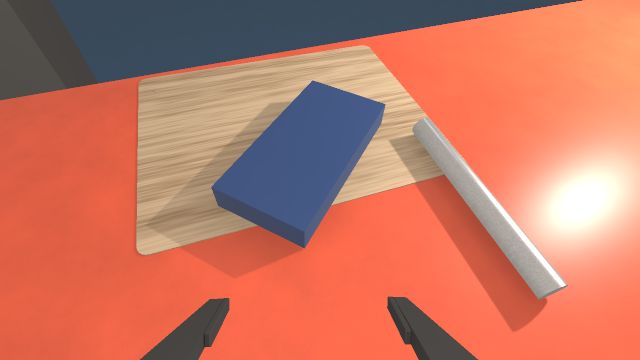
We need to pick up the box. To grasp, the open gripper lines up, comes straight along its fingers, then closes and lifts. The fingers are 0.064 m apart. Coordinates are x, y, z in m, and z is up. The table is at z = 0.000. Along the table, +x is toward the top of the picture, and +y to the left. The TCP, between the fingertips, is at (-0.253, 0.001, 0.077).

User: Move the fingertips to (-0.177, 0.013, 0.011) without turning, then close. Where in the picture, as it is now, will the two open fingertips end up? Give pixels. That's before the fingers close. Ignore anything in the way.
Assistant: (248, 226) and (337, 226)

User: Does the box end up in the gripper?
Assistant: No

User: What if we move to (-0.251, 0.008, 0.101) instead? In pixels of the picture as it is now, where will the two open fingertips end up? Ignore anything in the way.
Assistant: (196, 274) and (378, 273)

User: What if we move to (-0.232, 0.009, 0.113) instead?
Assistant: (196, 210) and (374, 210)
